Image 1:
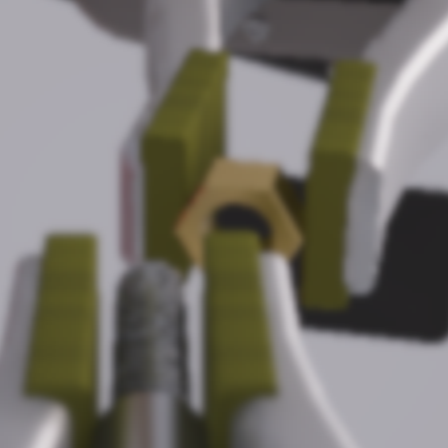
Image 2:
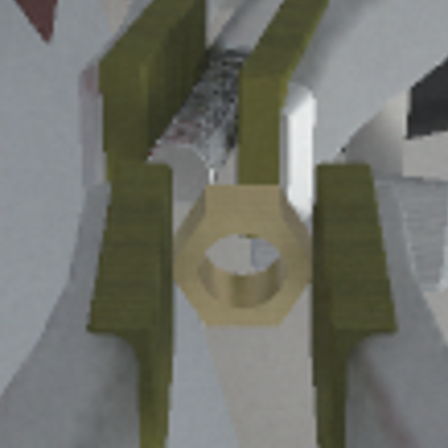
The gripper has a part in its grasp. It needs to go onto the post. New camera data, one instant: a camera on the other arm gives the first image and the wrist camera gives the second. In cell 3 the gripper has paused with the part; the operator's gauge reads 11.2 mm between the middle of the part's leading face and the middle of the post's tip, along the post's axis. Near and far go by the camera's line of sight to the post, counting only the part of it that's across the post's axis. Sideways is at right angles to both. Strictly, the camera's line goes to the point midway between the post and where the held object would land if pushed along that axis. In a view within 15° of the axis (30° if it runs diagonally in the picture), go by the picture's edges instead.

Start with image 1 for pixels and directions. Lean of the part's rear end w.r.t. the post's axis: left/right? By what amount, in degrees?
right, 13 deg
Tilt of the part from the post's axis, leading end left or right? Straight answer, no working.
left
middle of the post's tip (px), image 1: [150, 292]
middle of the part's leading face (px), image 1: [237, 236]
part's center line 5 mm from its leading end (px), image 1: [244, 216]
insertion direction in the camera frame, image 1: [0.00, 0.44, -0.90]
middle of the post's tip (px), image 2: [178, 174]
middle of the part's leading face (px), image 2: [242, 238]
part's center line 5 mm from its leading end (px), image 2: [242, 262]
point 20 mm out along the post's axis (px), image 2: [126, 257]
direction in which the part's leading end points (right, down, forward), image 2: [-0.01, -0.46, 0.89]
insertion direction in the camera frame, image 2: [0.21, -0.42, 0.88]
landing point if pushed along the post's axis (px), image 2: [265, 193]
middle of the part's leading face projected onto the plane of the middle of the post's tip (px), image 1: [242, 282]
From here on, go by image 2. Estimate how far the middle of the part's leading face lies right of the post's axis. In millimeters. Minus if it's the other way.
9.4
